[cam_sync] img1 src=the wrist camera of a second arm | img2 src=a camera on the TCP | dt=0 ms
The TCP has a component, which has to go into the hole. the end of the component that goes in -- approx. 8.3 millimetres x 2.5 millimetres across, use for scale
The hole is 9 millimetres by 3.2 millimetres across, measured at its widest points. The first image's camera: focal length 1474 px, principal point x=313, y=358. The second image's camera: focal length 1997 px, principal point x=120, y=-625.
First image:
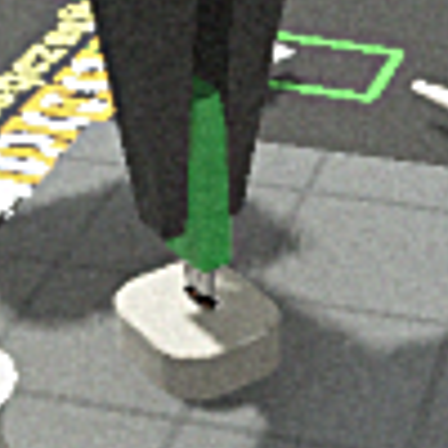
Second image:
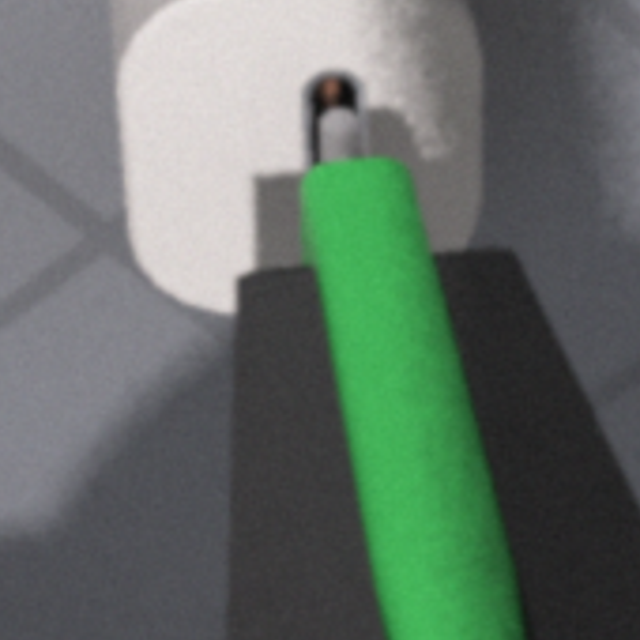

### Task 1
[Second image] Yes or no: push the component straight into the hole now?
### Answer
Yes. It's lined up and straight, so guide it straight in.
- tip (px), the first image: x=199, y=285
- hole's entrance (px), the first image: x=201, y=296
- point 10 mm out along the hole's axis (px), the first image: x=198, y=249
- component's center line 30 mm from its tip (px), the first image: x=190, y=136
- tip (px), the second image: x=338, y=156
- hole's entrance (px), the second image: x=334, y=129
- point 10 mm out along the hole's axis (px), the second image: x=360, y=247
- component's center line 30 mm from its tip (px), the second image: x=431, y=587
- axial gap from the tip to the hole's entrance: 0.24 cm
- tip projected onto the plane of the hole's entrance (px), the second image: x=333, y=129
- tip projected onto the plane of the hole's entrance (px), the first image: x=200, y=296
